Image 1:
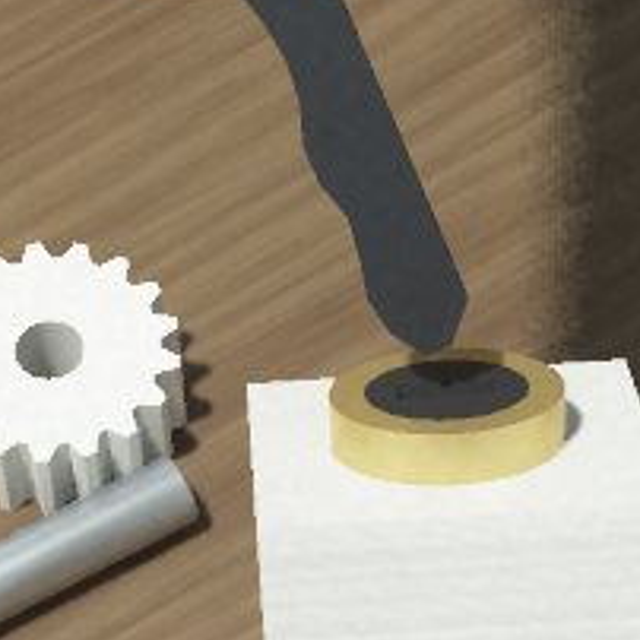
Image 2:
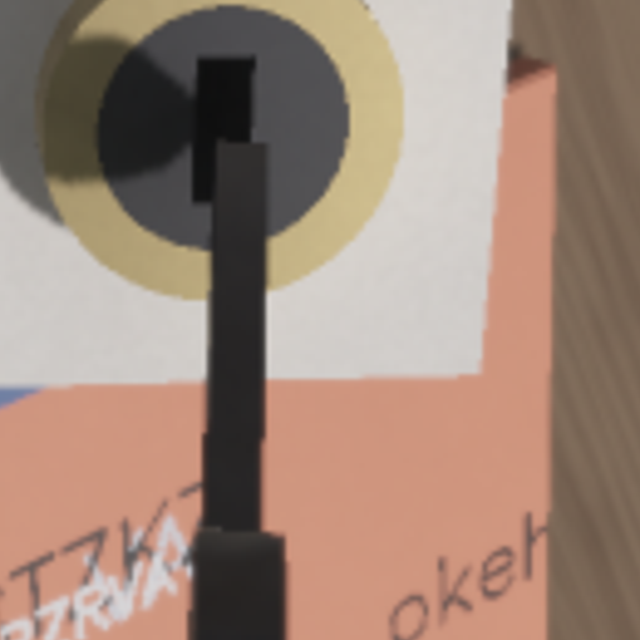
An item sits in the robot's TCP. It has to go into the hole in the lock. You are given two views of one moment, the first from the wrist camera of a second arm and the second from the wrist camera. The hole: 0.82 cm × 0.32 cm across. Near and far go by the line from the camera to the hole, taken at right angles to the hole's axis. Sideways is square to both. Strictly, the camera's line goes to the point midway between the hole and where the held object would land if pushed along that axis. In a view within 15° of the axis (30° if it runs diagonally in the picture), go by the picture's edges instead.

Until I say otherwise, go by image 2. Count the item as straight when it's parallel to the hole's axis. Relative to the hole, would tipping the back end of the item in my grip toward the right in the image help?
Yes
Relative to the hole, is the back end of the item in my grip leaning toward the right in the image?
No
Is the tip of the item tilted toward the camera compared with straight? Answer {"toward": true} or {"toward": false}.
{"toward": true}
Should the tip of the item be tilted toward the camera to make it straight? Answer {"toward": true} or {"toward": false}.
{"toward": false}
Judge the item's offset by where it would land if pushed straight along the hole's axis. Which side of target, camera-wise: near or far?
Far.
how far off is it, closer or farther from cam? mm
farther, 0.7 mm
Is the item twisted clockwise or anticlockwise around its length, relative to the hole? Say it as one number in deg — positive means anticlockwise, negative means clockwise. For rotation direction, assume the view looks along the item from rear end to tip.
0
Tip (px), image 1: (438, 347)
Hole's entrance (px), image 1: (446, 389)
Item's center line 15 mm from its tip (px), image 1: (365, 177)
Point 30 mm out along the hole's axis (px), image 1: (434, 22)
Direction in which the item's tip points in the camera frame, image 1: [0.40, 0.83, 0.40]
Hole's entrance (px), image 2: (222, 130)
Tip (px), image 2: (239, 163)
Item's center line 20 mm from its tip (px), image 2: (232, 426)
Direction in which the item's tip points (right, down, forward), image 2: [0.10, -0.75, 0.65]
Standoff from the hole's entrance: 3.8 mm
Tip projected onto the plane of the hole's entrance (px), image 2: (230, 140)
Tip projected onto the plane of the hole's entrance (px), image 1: (439, 392)
